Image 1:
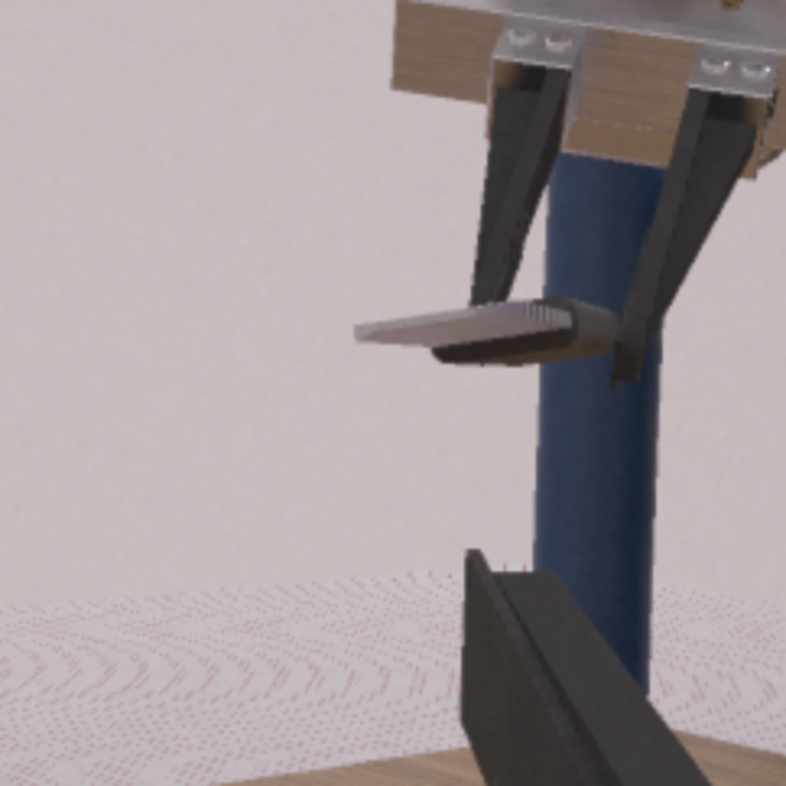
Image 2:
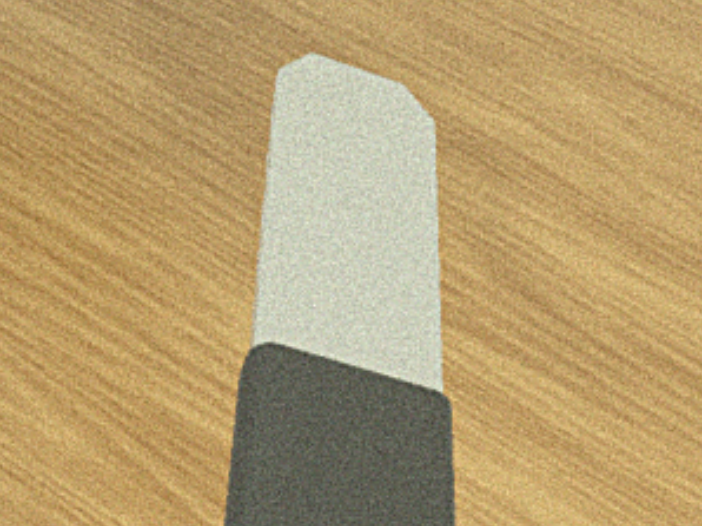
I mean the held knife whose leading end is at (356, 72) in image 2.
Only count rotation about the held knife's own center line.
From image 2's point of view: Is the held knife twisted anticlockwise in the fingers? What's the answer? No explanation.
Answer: No
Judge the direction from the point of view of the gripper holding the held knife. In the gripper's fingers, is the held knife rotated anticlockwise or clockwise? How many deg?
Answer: Clockwise, 19°
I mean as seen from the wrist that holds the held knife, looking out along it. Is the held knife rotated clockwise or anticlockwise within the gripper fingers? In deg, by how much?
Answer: Clockwise, 19°
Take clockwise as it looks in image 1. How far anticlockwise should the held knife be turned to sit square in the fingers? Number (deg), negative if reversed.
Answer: -19
